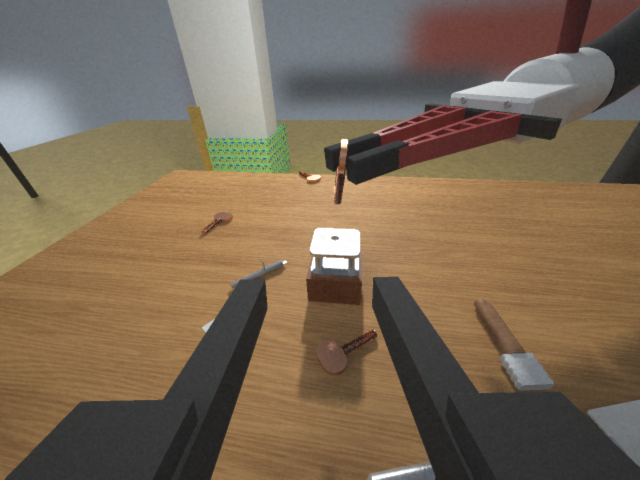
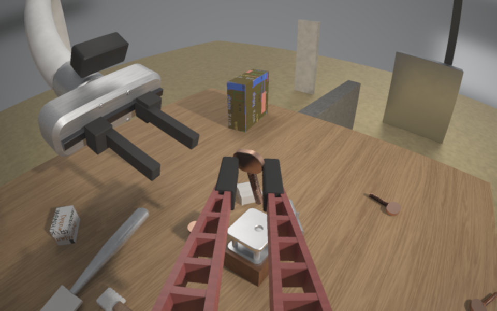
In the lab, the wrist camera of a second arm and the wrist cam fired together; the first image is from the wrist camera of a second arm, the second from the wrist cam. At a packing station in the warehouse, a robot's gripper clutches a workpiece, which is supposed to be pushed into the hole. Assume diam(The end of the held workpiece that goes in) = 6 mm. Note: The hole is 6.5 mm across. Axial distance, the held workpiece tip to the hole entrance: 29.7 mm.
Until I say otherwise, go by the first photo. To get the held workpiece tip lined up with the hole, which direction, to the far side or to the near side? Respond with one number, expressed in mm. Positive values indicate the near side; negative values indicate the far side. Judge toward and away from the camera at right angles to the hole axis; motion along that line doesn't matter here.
0.7
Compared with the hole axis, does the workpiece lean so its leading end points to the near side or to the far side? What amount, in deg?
Far side, 12°
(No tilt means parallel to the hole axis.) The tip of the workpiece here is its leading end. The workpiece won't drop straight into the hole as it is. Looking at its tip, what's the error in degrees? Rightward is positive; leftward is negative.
-5°
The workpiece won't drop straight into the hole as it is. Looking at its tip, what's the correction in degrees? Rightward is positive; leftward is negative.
+5°
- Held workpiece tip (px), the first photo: (337, 202)
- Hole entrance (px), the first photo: (335, 238)
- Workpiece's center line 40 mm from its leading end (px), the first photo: (344, 148)
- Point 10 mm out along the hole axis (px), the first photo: (335, 226)
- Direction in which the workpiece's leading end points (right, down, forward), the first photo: [-0.05, 0.67, 0.74]
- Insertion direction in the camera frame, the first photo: [0.03, 0.81, 0.58]
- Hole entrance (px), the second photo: (258, 228)
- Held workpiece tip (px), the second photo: (259, 202)
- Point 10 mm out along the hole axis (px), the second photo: (259, 219)
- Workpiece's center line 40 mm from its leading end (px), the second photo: (246, 154)
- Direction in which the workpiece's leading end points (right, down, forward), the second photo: [0.23, 0.83, 0.50]
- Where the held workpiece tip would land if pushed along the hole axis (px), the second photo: (258, 229)
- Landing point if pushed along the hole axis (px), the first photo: (336, 237)
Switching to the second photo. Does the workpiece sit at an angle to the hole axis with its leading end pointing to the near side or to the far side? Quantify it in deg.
Near side, 1°
